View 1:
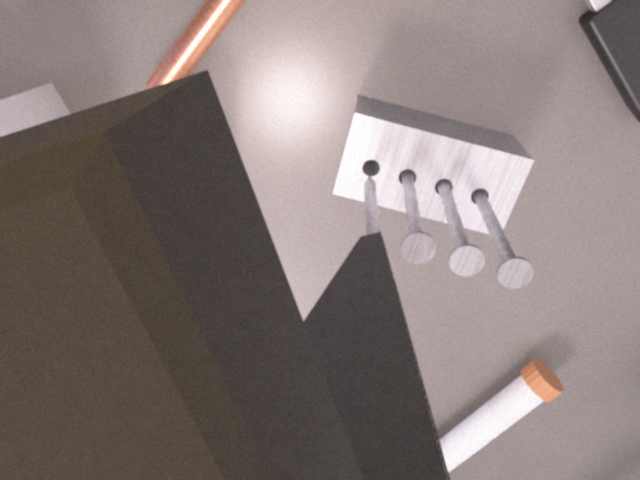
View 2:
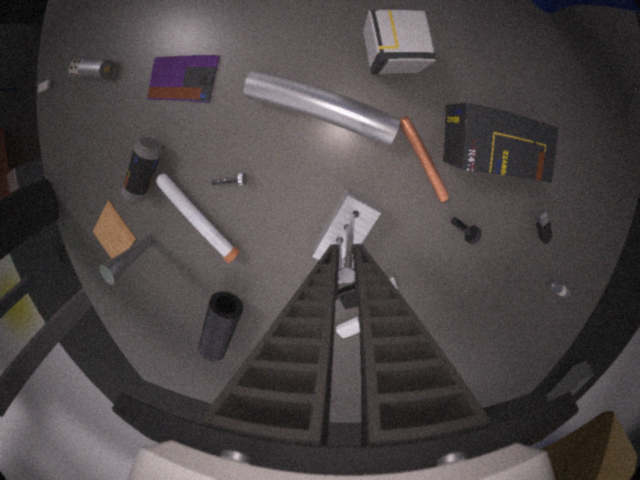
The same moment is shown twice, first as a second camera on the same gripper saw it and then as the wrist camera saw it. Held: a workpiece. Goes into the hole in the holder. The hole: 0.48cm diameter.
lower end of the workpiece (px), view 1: [369, 176]
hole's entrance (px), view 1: [371, 168]
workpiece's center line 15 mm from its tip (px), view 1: [370, 201]
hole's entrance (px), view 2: [355, 214]
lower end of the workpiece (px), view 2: [352, 213]
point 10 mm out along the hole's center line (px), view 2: [356, 220]
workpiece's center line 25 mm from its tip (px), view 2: [351, 231]
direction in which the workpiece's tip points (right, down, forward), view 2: [0.16, -0.45, 0.88]
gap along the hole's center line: 1 mm
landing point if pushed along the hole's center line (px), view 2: [352, 212]
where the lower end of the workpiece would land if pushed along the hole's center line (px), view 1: [369, 175]
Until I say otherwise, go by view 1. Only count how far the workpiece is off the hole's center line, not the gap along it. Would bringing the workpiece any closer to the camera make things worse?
No
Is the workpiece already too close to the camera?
No
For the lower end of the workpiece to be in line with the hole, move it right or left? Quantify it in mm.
0 mm
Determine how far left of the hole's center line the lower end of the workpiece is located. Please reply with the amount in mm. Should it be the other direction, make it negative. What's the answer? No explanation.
0
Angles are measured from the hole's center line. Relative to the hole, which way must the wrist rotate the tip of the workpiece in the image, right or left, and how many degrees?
Right, 2 degrees
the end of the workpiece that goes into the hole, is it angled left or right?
left
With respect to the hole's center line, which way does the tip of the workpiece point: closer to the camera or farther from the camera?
closer
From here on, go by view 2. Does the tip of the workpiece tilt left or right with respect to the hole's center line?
right
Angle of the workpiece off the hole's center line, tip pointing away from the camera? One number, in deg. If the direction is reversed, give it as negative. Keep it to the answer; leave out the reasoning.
-1
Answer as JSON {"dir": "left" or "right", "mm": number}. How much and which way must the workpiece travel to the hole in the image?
{"dir": "right", "mm": 2}
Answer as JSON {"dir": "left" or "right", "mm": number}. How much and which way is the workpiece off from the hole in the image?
{"dir": "left", "mm": 2}
